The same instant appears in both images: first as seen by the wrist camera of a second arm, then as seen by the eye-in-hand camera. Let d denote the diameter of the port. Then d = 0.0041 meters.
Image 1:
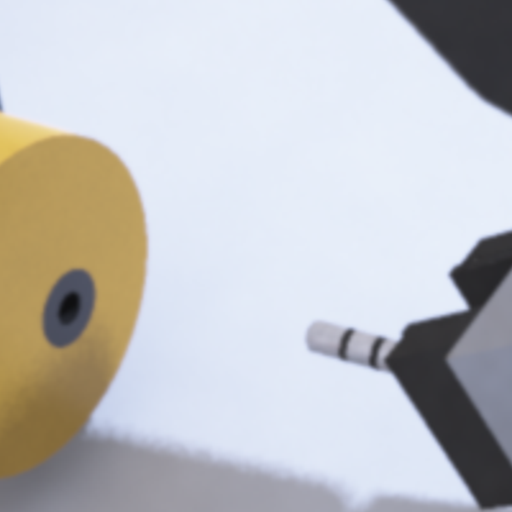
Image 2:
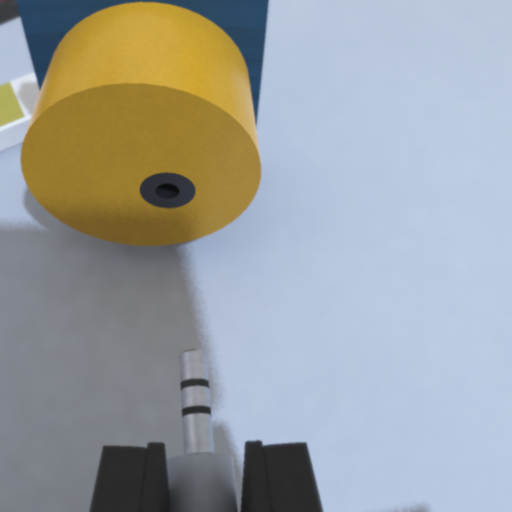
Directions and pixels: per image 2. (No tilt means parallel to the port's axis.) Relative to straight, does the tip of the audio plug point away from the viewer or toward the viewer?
away
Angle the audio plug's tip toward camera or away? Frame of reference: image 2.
toward
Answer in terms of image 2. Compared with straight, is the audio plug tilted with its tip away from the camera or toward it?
It's tilted with its tip away from the camera.
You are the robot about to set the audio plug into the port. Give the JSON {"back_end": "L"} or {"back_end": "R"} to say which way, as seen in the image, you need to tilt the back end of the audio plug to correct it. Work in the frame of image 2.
{"back_end": "L"}
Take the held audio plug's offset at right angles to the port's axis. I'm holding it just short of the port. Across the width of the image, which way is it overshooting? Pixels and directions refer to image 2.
To the right.
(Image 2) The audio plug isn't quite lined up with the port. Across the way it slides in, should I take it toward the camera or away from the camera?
away
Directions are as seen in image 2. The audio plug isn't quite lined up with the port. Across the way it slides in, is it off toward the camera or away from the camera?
toward
